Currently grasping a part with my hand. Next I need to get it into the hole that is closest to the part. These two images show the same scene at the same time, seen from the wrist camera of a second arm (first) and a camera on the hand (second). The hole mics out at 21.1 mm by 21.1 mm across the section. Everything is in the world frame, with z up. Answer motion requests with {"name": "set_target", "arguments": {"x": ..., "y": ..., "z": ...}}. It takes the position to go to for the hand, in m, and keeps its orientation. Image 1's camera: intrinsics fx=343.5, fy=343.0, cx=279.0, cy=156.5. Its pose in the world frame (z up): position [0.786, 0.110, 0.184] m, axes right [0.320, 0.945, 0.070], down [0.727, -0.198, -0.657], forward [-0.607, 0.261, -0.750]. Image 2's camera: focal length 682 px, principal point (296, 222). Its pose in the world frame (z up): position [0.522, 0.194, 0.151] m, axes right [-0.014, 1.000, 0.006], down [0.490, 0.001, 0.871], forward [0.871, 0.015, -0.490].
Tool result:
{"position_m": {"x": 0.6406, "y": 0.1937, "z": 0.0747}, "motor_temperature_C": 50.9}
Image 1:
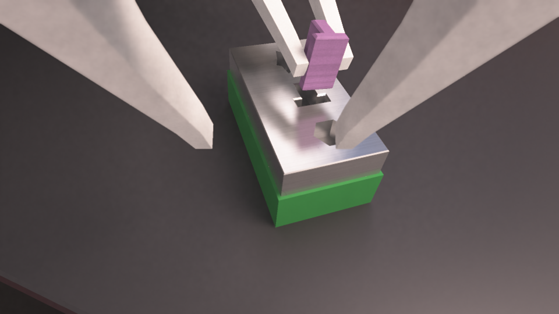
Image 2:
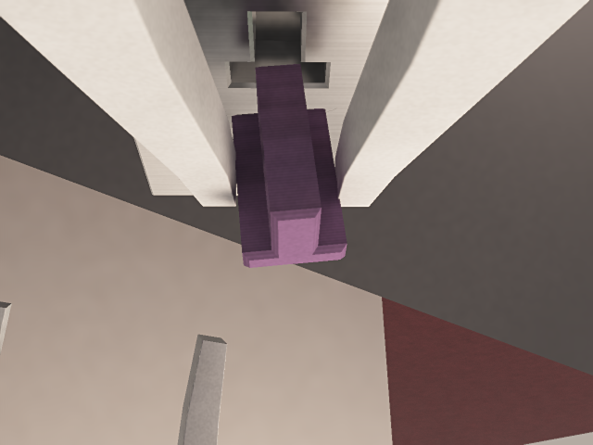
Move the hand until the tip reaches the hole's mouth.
{"name": "set_target", "arguments": {"x": 0.6393, "y": 0.1936, "z": 0.0645}}

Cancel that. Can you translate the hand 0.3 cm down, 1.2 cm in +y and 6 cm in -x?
{"name": "set_target", "arguments": {"x": 0.5806, "y": 0.2057, "z": 0.0717}}
